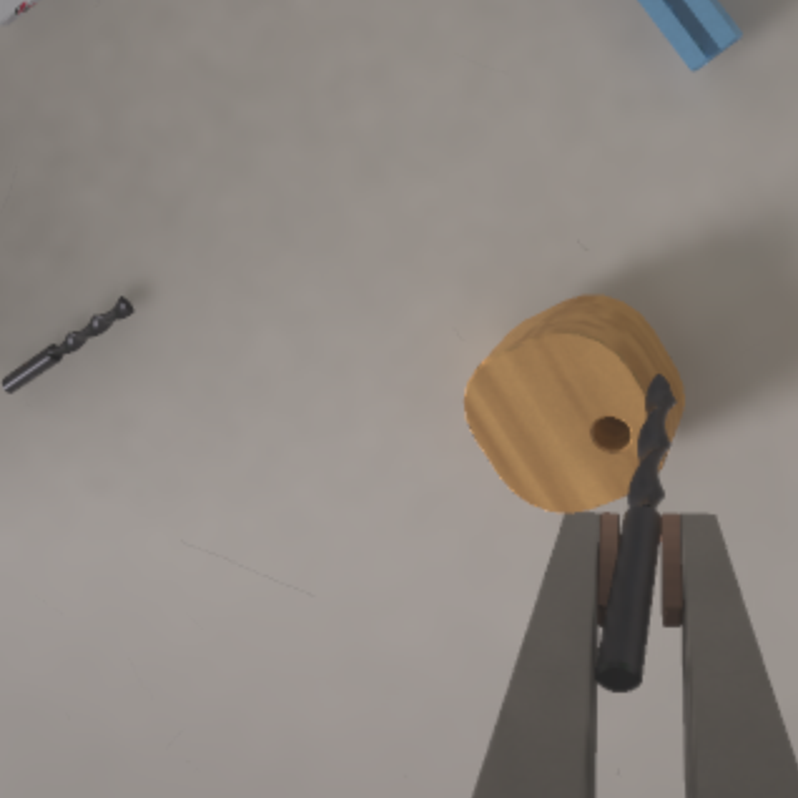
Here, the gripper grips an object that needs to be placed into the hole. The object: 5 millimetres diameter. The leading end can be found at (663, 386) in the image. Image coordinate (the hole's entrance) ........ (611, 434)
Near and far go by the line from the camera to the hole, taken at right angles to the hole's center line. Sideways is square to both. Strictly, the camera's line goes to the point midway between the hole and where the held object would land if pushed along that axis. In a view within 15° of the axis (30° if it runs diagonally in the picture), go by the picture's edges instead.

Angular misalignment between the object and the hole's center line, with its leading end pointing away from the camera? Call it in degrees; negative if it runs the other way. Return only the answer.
-1
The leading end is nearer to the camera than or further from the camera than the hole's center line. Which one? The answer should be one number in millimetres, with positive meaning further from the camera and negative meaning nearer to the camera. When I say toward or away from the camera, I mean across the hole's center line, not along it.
-14.8
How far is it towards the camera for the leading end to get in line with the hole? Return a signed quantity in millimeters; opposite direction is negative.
-14.8
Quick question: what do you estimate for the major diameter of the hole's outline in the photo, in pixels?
39
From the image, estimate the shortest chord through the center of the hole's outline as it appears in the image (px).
33
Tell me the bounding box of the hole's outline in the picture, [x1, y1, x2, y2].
[592, 417, 630, 451]
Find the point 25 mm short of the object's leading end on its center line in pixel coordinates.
(649, 475)
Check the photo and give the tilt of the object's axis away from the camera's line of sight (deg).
30
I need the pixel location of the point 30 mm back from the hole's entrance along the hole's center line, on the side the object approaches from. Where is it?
(562, 530)
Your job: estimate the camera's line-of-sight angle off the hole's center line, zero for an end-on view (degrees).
31
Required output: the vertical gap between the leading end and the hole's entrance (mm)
4.1
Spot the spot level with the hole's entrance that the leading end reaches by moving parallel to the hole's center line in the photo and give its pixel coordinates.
(667, 376)
